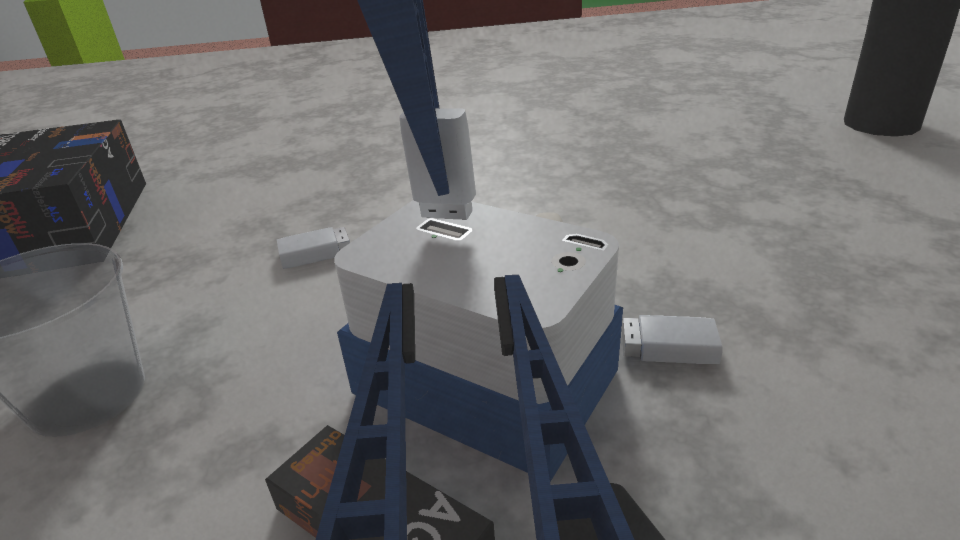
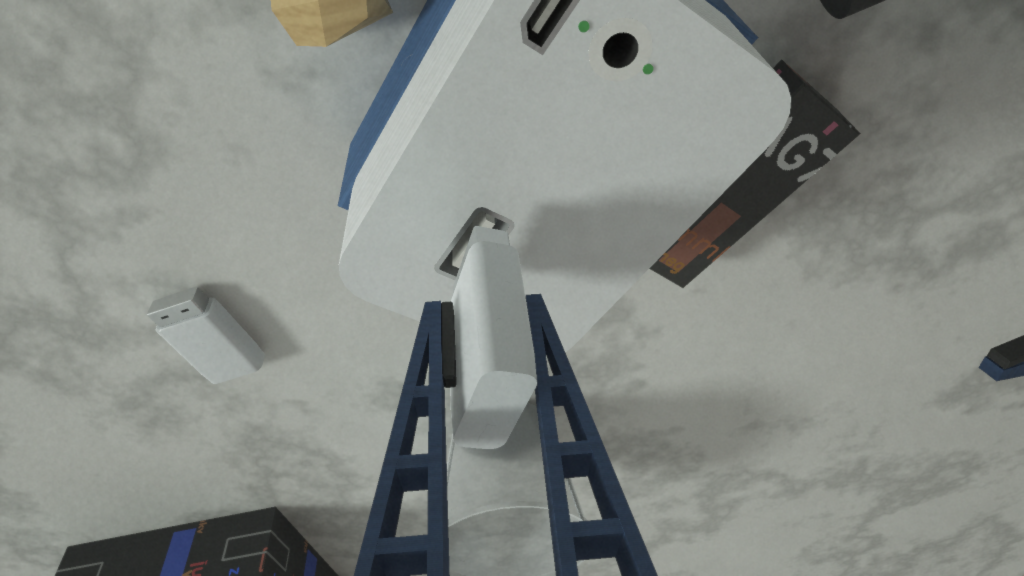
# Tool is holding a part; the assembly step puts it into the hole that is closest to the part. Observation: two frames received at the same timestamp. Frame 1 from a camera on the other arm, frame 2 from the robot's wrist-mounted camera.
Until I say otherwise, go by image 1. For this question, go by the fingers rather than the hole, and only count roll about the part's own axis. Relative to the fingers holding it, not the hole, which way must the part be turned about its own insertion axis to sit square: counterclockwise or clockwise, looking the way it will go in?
Counterclockwise
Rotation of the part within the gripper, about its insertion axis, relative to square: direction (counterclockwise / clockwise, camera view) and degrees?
clockwise, 18.8°
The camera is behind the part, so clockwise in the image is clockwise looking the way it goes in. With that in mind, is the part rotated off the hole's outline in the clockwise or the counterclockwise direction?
It's rotated off in the counterclockwise direction.
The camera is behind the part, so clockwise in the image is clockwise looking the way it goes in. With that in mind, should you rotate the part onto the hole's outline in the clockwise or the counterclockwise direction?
Rotate it in the clockwise direction.
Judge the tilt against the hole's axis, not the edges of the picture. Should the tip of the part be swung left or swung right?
It should be swung left.
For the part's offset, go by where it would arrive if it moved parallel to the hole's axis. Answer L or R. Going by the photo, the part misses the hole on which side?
R
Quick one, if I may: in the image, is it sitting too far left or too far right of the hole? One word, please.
right
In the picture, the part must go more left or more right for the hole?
More left
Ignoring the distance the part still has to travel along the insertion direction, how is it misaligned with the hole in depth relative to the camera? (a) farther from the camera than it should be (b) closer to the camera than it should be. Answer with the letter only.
b
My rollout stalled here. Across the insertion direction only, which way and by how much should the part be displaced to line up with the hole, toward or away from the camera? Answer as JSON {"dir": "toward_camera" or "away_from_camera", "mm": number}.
{"dir": "away_from_camera", "mm": 1.3}
